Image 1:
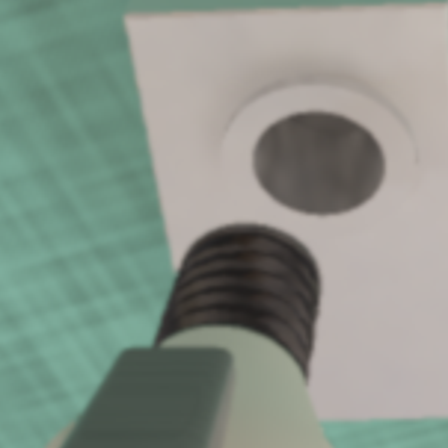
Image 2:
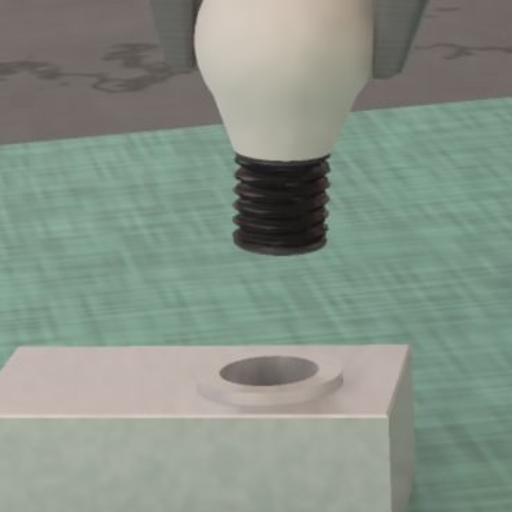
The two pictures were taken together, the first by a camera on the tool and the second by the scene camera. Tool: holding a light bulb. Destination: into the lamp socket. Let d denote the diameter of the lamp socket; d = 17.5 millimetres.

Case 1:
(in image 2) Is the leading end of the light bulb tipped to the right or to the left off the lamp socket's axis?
left
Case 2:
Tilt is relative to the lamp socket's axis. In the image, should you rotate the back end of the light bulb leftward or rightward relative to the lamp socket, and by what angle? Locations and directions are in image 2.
Leftward, 4°
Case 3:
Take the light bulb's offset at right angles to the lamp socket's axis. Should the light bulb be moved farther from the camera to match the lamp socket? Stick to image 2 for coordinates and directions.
No
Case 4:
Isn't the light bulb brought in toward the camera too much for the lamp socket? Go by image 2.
No
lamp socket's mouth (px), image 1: (318, 164)
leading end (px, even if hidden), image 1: (251, 277)
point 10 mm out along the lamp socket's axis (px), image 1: (309, 218)
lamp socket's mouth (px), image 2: (269, 370)
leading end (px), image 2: (279, 243)
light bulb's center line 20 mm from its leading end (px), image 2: (283, 131)
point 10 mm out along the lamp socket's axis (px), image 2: (266, 316)
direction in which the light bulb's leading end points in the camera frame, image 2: [0.02, 0.93, 0.37]
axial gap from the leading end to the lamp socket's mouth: 21.7 mm
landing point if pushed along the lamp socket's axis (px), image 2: (284, 362)
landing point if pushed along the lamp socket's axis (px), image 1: (279, 153)
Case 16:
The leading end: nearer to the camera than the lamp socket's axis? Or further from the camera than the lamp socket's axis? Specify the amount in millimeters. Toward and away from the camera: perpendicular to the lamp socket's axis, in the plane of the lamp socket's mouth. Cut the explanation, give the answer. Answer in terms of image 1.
nearer, 0.7 mm
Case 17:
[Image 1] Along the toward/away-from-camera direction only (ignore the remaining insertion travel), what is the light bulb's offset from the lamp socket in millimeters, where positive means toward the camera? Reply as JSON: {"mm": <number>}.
{"mm": 0.7}
